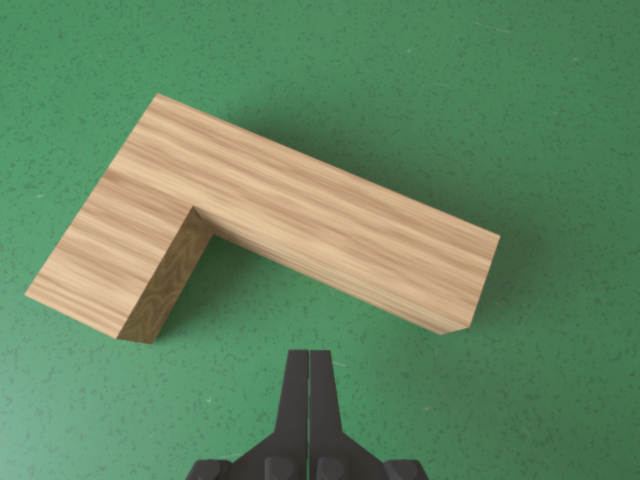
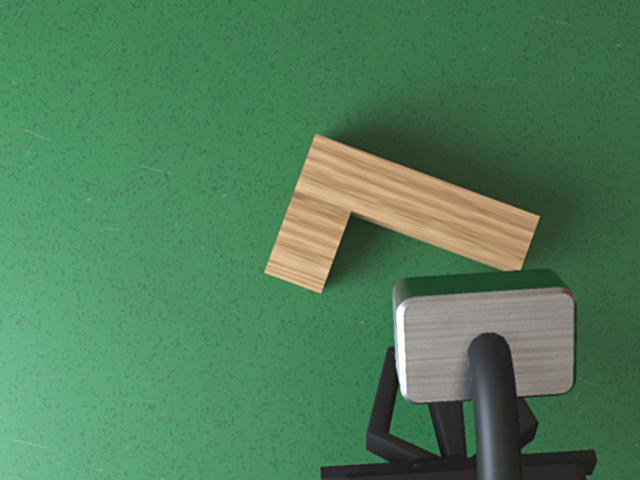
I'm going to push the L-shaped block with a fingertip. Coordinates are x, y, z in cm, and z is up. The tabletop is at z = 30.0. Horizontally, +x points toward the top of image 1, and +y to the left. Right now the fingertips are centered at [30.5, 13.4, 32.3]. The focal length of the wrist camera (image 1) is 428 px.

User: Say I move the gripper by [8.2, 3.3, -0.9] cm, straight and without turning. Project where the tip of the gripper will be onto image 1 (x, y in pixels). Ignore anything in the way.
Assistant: [218, 128]

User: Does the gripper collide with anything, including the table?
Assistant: Yes
